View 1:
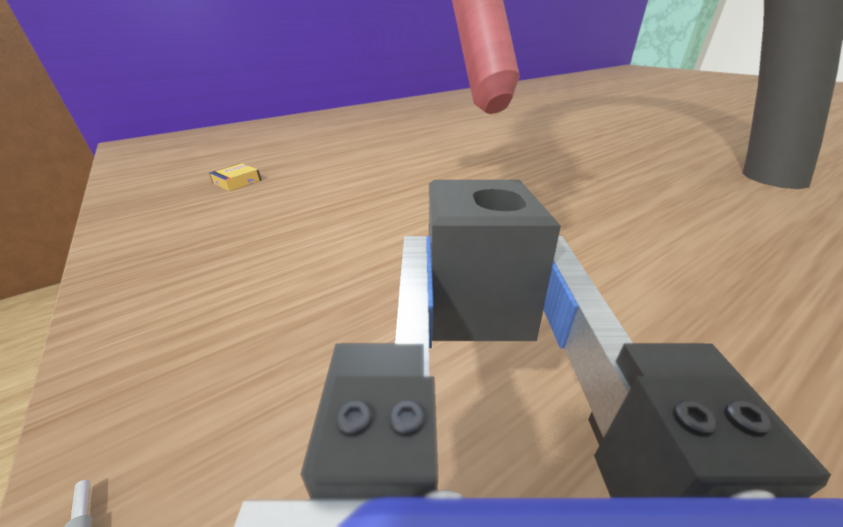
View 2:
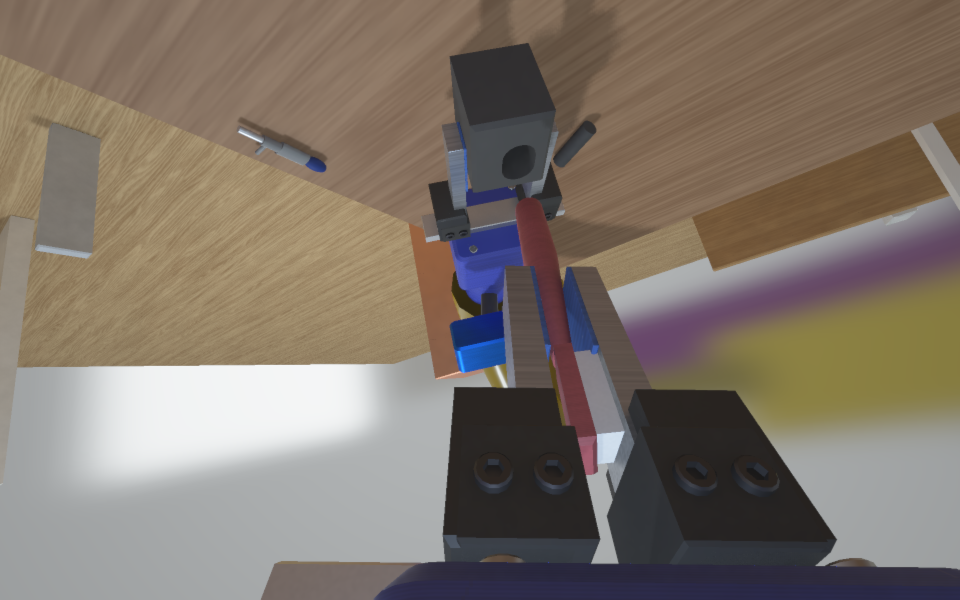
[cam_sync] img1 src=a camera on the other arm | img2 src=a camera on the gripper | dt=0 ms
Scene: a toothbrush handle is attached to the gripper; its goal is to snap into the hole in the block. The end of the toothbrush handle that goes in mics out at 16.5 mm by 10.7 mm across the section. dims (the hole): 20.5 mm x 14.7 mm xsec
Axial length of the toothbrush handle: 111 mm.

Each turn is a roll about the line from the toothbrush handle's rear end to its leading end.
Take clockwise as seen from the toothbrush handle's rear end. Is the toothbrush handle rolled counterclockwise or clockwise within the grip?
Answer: Counterclockwise

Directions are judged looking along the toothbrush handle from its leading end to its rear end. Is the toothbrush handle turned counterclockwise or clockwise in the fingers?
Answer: Clockwise

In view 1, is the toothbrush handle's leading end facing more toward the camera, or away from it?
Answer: Toward
